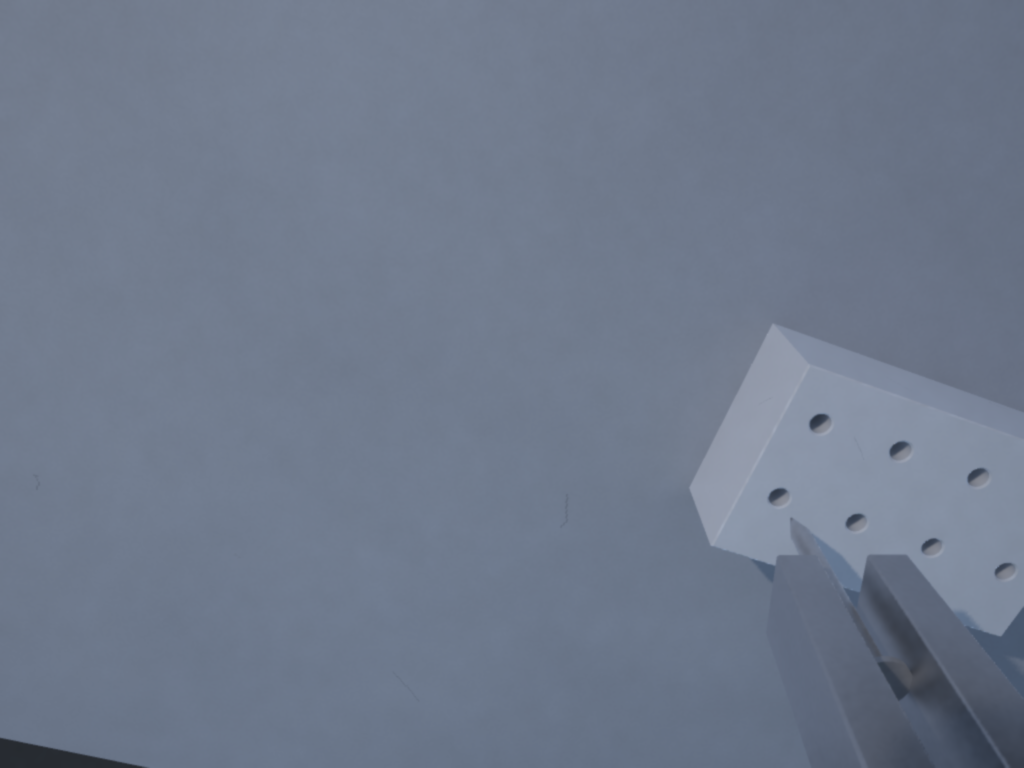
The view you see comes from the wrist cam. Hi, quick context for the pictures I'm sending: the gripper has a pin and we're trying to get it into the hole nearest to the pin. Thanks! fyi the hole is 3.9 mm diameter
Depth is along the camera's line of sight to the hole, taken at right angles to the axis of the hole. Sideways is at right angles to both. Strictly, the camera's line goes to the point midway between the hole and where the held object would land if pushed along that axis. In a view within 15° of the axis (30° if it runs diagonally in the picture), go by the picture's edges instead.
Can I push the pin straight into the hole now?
Yes. It's lined up and straight, so slide it straight in.
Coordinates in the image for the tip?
(791, 518)
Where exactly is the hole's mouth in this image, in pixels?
(779, 498)
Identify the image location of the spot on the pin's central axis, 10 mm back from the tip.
(809, 551)
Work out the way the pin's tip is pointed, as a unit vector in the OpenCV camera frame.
[0.01, -0.40, 0.92]
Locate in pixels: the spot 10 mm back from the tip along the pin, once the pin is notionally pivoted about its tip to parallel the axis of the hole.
(809, 551)
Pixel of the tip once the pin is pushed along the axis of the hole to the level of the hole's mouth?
(779, 498)
